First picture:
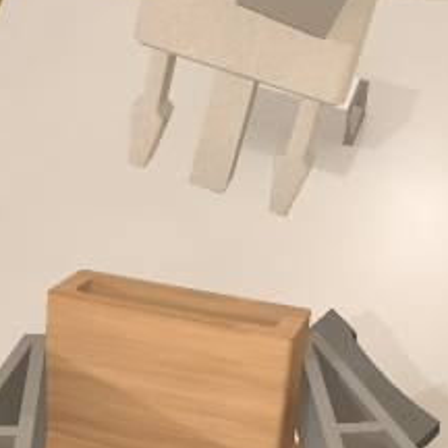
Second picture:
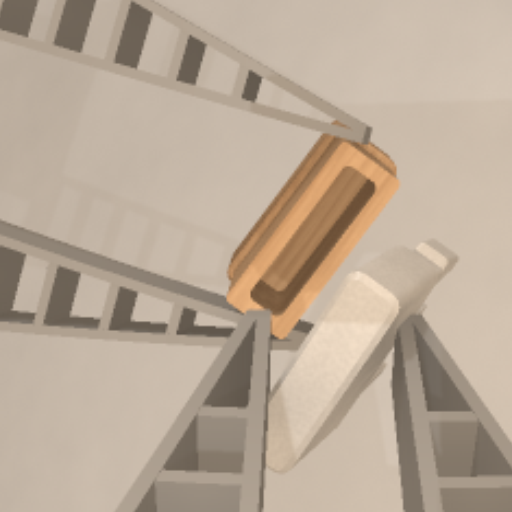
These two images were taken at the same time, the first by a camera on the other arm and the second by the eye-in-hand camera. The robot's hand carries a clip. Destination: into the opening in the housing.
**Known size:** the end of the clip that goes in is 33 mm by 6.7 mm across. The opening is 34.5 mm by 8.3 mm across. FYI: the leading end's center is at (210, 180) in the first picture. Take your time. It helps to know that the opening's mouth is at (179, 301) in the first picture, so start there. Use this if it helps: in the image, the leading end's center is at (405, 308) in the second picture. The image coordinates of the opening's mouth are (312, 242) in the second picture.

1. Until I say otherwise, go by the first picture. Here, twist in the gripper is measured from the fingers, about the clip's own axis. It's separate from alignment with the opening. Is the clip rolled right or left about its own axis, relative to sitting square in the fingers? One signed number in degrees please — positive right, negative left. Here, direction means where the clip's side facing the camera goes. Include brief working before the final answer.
Across its leading end, its midline runs from (133, 154) to (289, 207)
Square in the fingers, that would run from (130, 178) to (287, 183)
So it's rolled about 30° left
So: -30
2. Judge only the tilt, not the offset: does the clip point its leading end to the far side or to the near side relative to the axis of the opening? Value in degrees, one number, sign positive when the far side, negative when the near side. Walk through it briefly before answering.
If it were straight, the clip would be seen about 77° from end-on
It's seen about 57° from end-on
Its rear end leans 77 - 57 = 20° to the near side, so its leading end points to the far side
So: 20
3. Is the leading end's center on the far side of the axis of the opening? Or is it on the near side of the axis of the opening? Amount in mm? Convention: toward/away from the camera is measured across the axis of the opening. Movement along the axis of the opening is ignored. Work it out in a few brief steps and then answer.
Leading end at (210, 180), opening at (179, 301)
Gap along the axis ≈ 16.2 mm
Pushed straight in, it lands at (203, 267)
Its miss has a component of 36.3 px to the far side
Scale that way ≈ 1.81 px/mm
Offset = 36.3 / 1.81 = 20.1 mm
So: far side, 20.1 mm
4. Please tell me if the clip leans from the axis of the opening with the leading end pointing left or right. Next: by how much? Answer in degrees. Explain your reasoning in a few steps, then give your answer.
Leading end at (210, 180)
30 mm back along its center line: (249, 32)
If it were straight, that would be at (224, 12)
The difference has a component of 25.3 px right
At about 5.9 px/mm, that's 25.3 / 5.9 = 4.3 mm
Its rear end leans asin(4.3 / 30) = 8° that way, so its leading end points left
So: left, 8°
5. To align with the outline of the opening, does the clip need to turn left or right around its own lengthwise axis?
left
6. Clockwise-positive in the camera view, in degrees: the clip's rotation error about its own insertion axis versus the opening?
-4°
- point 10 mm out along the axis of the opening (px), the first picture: (184, 243)
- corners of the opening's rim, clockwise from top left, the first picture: (72, 290), (92, 276), (288, 312), (276, 328)
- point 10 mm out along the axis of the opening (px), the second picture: (313, 250)
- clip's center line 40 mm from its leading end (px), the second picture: (331, 366)
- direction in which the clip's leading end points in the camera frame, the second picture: [0.38, -0.01, 0.93]
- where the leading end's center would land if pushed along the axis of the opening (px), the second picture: (397, 290)
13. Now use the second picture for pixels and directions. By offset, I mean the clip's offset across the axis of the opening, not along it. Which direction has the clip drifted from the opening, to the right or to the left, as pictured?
It has drifted to the right.
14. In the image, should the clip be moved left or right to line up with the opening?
Left
